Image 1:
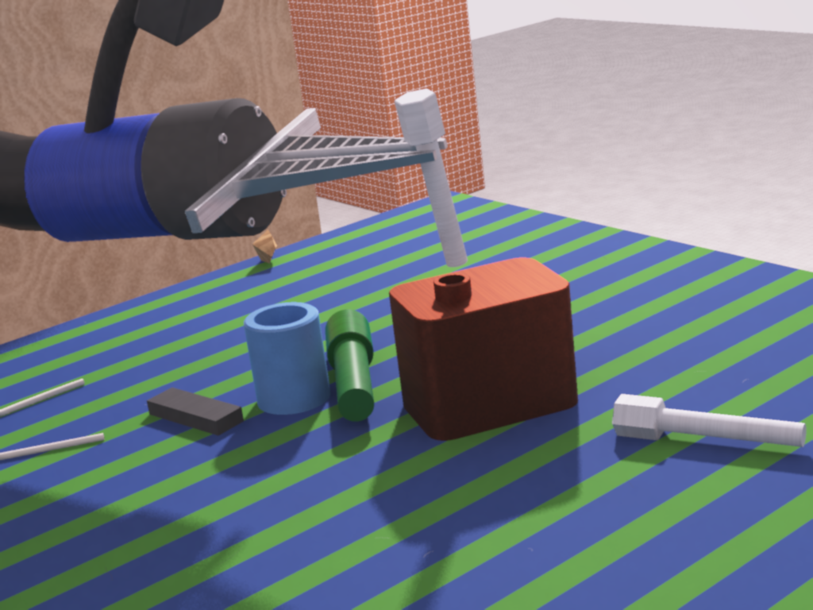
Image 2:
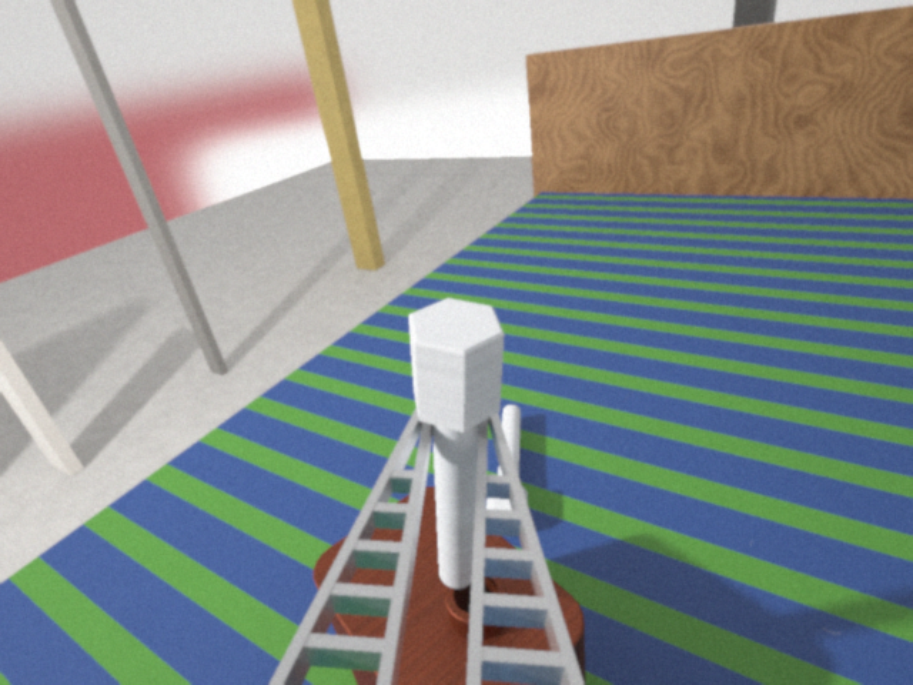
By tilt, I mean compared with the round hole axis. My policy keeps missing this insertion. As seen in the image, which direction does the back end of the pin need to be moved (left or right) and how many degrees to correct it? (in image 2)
Left, 6 degrees
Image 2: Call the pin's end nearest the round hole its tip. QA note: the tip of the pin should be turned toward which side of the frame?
Right
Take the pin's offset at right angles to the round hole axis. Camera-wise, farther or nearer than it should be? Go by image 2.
Farther
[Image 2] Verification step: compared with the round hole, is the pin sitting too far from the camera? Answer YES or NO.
YES
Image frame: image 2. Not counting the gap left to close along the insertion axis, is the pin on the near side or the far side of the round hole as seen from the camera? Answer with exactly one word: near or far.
far
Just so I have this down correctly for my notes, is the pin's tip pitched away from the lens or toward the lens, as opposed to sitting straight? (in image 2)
Away
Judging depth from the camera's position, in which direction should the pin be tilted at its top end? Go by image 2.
Away from the camera's position
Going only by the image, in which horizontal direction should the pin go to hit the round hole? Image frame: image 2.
Rightward
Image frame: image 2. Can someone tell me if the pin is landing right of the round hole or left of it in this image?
It's landing left of it.
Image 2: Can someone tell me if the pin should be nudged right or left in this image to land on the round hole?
It should be nudged right.
